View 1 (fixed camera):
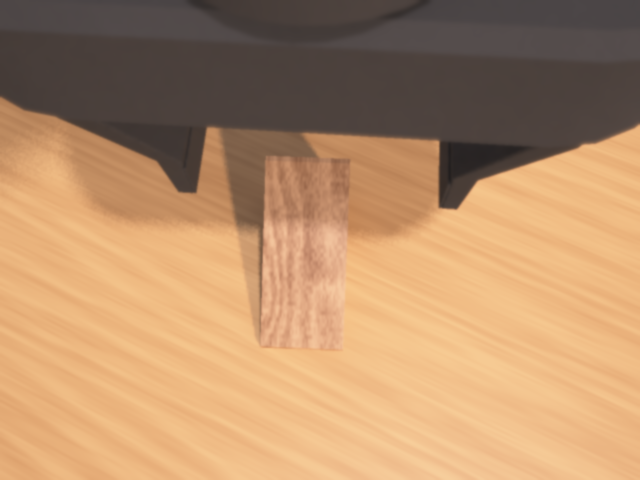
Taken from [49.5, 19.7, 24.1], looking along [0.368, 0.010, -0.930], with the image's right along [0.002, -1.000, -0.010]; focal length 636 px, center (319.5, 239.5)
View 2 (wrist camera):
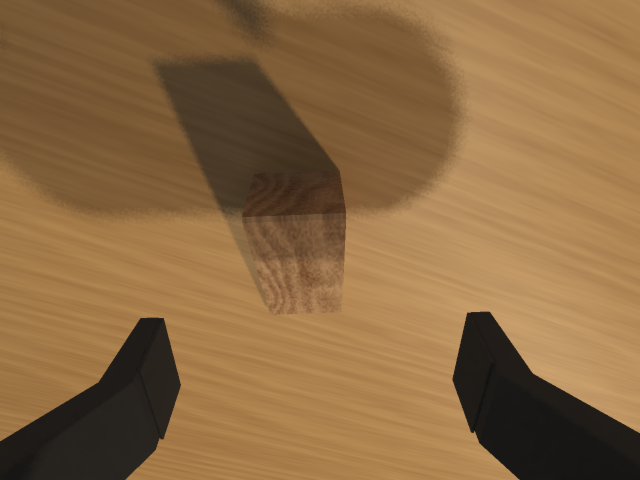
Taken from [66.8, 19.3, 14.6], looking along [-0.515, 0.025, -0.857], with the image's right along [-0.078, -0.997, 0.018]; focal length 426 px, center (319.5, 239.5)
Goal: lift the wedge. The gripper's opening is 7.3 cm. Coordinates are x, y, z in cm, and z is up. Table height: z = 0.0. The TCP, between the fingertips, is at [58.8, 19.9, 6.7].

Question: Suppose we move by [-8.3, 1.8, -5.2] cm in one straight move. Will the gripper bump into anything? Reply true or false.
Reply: false

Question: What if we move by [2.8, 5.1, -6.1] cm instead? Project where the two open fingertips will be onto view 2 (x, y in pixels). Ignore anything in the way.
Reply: [56, 174] and [267, 171]

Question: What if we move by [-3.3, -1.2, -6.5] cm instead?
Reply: [264, 292] and [435, 289]
